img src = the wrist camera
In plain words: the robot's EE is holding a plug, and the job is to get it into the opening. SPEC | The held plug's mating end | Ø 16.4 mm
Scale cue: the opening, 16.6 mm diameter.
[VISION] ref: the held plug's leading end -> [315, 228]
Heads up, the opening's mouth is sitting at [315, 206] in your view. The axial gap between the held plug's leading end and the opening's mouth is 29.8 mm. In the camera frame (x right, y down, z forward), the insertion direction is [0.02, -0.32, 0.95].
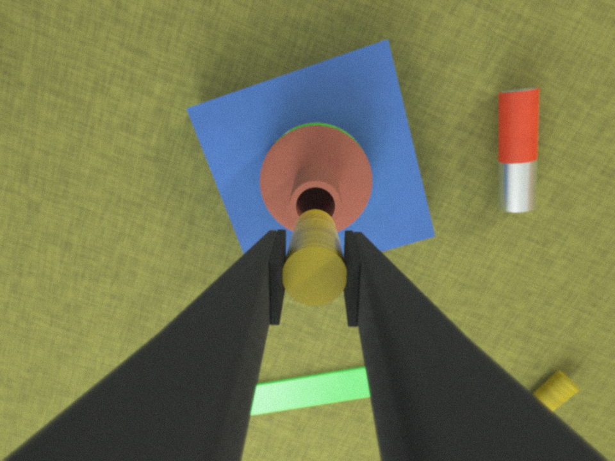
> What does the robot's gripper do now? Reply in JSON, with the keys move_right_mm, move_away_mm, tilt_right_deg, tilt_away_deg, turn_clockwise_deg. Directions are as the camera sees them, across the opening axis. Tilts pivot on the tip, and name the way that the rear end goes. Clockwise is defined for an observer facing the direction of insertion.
{"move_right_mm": 0.0, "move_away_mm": 0.0, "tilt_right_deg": 0, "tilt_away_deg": 0, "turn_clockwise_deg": 0}
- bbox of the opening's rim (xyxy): [296, 187, 335, 224]
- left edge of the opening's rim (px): [295, 206]
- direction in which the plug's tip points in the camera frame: [0.02, -0.32, 0.95]
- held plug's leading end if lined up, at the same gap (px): [315, 228]
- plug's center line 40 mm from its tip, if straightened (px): [314, 276]
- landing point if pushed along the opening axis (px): [315, 206]
